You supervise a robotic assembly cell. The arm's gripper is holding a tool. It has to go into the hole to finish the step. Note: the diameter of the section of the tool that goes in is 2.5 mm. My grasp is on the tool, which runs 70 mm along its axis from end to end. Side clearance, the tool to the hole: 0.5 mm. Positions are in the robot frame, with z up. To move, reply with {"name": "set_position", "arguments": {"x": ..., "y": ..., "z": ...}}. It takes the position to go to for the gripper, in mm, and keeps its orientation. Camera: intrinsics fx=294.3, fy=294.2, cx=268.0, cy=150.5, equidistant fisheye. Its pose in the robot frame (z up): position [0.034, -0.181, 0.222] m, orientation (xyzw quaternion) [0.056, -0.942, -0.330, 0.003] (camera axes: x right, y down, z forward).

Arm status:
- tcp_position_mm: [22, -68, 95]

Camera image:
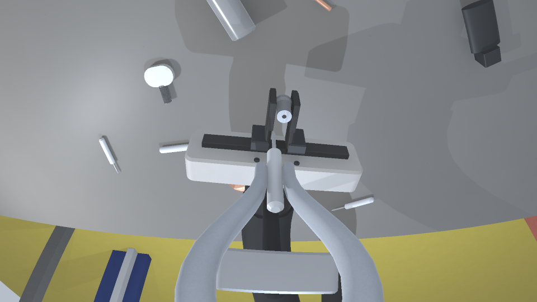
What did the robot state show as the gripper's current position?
[22, -68, 95]
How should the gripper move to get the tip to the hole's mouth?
{"name": "set_position", "arguments": {"x": 14, "y": -66, "z": 70}}
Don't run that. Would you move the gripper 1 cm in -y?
{"name": "set_position", "arguments": {"x": 22, "y": -78, "z": 95}}
